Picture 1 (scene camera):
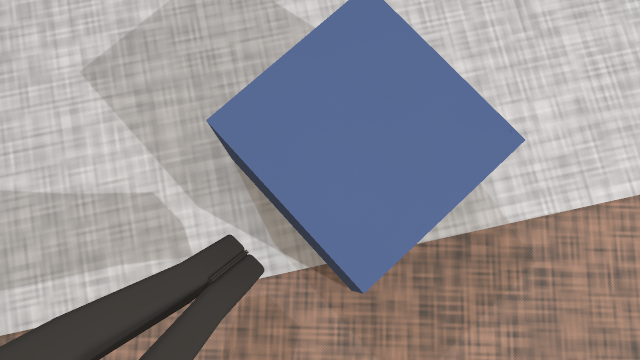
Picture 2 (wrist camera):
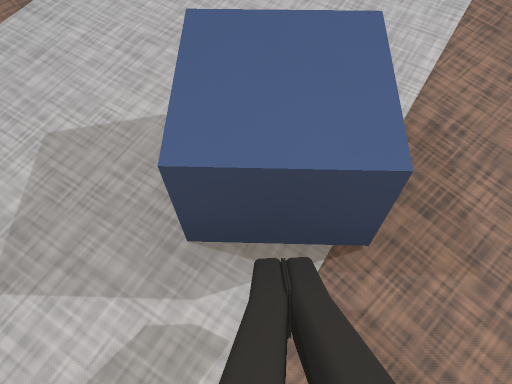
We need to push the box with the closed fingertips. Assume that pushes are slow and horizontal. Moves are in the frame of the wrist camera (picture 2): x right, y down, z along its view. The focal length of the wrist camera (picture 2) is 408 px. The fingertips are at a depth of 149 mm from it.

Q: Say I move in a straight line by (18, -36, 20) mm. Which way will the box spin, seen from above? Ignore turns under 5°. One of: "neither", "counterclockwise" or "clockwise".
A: counterclockwise
